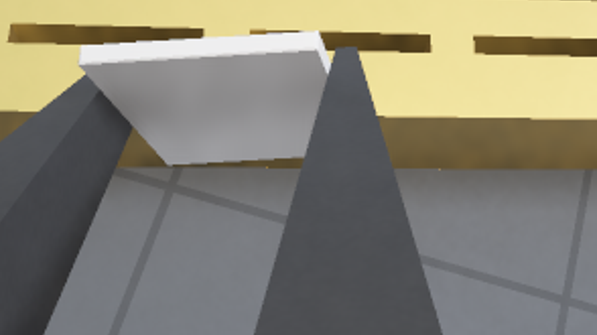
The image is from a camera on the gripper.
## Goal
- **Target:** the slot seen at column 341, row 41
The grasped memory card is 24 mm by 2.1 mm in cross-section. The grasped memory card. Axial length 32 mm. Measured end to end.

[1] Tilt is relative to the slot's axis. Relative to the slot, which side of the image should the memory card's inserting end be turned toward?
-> Left

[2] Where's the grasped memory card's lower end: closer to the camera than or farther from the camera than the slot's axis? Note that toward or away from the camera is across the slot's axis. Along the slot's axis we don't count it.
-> closer

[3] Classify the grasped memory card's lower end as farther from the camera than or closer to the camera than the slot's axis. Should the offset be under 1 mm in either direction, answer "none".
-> closer

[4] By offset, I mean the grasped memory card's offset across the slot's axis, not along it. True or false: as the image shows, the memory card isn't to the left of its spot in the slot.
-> False

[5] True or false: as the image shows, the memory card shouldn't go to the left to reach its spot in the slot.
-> True

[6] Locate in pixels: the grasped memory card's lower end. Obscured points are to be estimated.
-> (264, 151)

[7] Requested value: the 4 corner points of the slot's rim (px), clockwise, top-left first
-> (250, 29), (430, 34), (431, 53), (248, 48)

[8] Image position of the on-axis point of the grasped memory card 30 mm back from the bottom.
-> (203, 55)

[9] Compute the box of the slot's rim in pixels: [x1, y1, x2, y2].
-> [248, 29, 431, 53]

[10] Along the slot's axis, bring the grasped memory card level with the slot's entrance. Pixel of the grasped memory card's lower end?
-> (264, 158)

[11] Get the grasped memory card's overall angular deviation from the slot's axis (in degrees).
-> 12 degrees
